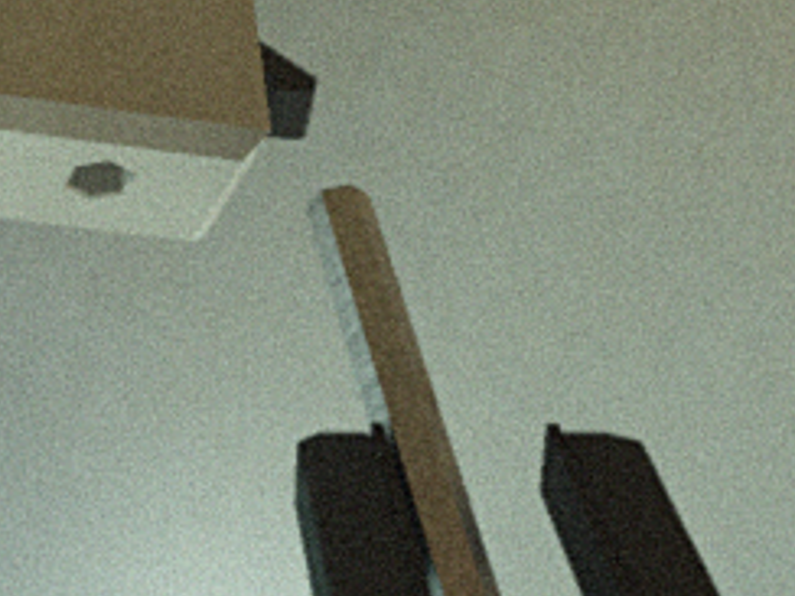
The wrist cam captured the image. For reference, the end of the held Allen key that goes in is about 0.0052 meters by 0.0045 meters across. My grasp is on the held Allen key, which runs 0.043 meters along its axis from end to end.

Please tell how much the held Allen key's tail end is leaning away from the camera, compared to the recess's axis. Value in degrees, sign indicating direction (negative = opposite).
+3

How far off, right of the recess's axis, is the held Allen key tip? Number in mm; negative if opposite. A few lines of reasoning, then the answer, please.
Tip at (336, 198), recess at (99, 180)
Gap along the axis ≈ 2.2 mm
Pushed straight in, it lands at (332, 175)
Its miss has a component of 232.7 px right
Scale that way ≈ 12.5 px/mm
Offset = 232.7 / 12.5 = 18.6 mm
Final answer: +18.6

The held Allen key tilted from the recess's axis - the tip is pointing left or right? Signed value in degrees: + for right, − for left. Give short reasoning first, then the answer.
Tip at (336, 198)
20 mm back along its center line: (413, 446)
If it were straight, that would be at (376, 446)
The difference has a component of 38.3 px right
At about 14.25 px/mm, that's 38.3 / 14.25 = 2.7 mm
Its tail end leans asin(2.7 / 20) = 8° that way, so its tip points left
Final answer: -8

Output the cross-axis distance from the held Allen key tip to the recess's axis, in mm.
18.7
